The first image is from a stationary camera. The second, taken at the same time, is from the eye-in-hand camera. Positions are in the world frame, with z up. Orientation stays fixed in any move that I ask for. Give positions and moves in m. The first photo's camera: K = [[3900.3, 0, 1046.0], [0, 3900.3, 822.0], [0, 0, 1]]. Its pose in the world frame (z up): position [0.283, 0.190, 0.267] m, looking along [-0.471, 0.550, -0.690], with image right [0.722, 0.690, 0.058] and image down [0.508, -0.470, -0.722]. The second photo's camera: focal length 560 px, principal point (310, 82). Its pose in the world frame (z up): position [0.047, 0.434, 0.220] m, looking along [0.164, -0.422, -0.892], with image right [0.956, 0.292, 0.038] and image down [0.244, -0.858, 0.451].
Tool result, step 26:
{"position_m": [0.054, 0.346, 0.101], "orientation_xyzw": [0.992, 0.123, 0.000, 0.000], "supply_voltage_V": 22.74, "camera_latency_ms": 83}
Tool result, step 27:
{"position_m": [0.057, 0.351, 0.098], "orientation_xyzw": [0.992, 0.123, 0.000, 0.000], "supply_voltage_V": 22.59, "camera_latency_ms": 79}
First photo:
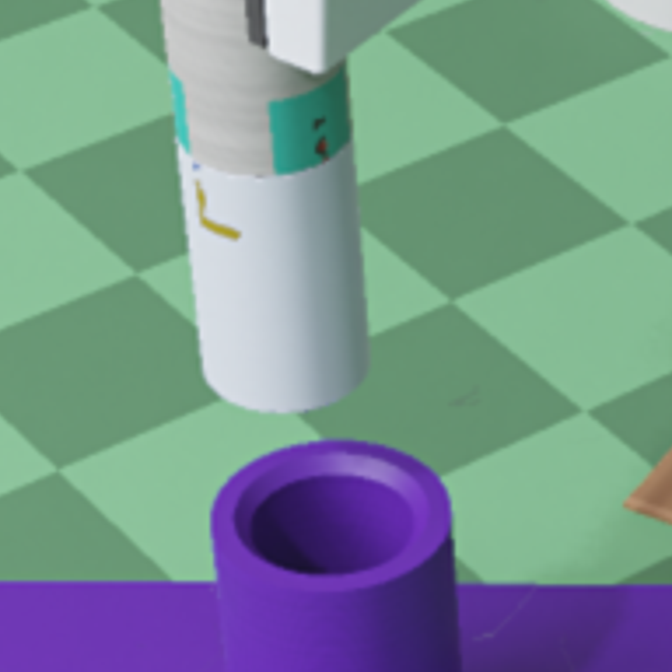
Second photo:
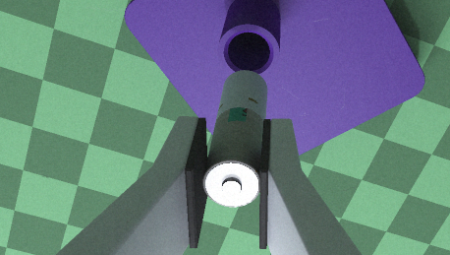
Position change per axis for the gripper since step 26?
[0.003, 0.005, -0.003]
